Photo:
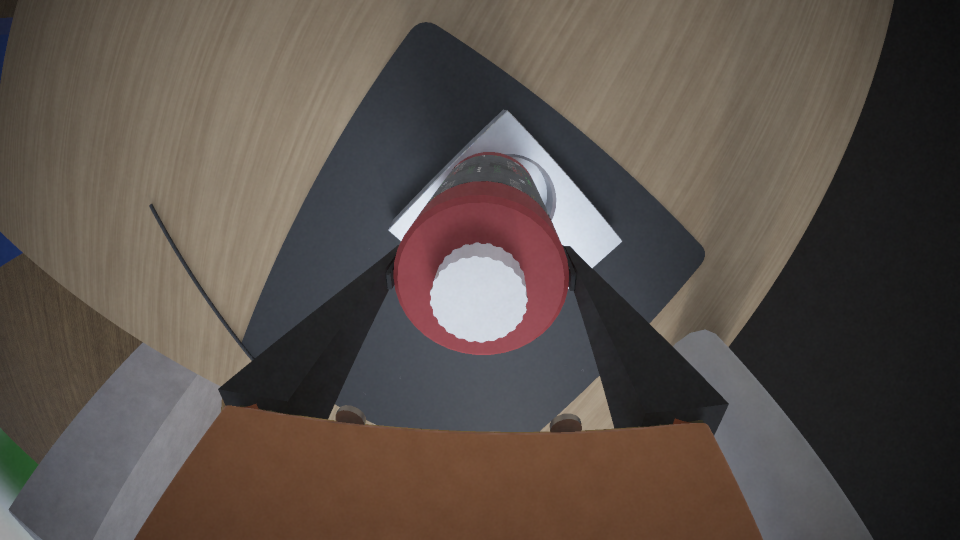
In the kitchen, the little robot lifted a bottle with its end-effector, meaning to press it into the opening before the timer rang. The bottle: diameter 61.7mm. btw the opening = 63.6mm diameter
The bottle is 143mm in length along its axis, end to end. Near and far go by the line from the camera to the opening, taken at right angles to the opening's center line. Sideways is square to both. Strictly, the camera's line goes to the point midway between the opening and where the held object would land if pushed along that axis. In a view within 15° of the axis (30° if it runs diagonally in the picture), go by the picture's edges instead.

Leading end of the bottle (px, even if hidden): [489, 197]
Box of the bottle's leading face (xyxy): [446, 154, 532, 238]
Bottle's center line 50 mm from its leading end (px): [487, 218]
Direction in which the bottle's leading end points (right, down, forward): [0.05, -0.40, 0.92]
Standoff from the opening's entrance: 4.3 mm
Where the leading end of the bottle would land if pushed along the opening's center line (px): [489, 196]
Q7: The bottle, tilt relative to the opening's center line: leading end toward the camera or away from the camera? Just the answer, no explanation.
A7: Away
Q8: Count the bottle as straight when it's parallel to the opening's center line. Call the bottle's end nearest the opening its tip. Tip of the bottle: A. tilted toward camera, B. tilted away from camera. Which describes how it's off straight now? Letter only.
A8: B
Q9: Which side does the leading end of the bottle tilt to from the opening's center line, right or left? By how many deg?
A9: Right, 5 degrees
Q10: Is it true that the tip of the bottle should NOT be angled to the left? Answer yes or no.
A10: no
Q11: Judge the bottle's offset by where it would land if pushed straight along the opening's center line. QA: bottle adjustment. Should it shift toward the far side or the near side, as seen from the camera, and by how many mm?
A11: Far side, 9.5 mm
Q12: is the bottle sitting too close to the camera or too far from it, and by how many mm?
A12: too close to the camera, 9.5 mm
